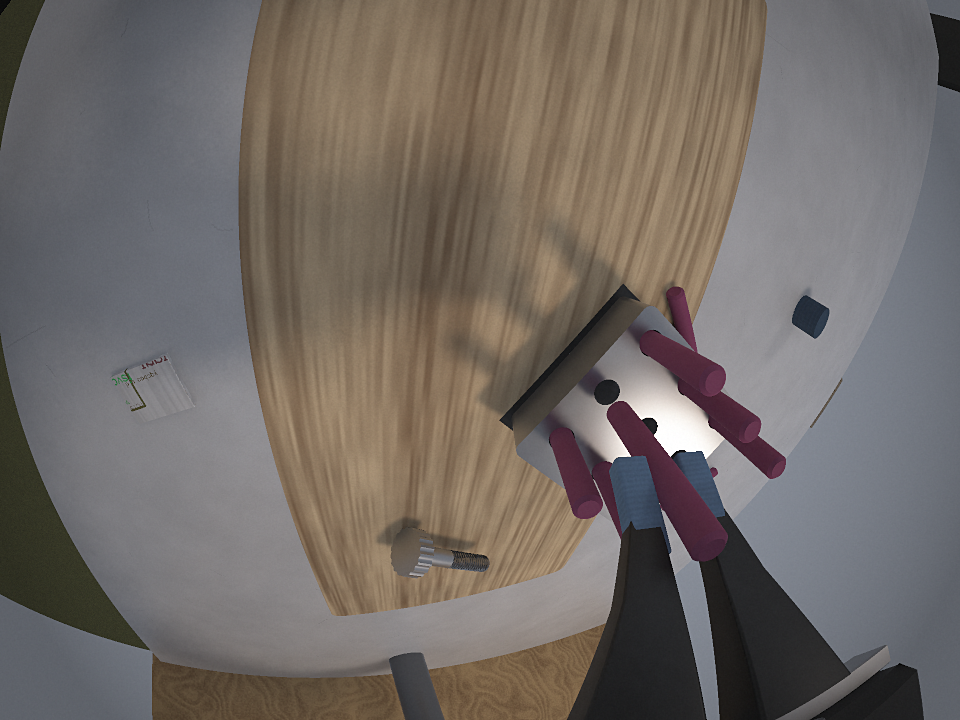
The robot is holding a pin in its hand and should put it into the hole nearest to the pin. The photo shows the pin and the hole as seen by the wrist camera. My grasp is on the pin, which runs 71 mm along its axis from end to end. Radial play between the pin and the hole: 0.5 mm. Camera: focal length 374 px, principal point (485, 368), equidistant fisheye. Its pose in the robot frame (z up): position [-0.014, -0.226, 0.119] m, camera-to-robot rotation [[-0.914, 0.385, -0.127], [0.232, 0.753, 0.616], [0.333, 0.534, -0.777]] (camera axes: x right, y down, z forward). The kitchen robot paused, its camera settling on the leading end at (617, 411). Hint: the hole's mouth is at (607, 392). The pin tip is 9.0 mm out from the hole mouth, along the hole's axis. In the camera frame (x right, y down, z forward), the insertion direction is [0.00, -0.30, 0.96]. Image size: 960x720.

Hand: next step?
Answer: Move the pin 2 mm left and 4 mm toward the top of the picture. Then slide it straight in.
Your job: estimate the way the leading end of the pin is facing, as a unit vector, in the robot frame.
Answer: [-0.25, 0.34, -0.91]
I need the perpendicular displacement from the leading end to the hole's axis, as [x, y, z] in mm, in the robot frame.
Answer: [0.3, -3.9, -1.7]
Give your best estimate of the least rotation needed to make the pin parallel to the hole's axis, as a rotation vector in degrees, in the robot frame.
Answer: [2, 0, -1]
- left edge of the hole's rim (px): (594, 392)
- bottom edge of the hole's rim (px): (605, 405)
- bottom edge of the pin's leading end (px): (616, 419)
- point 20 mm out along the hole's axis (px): (624, 413)
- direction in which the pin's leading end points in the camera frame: [0.00, -0.32, 0.95]
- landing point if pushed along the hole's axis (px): (610, 401)
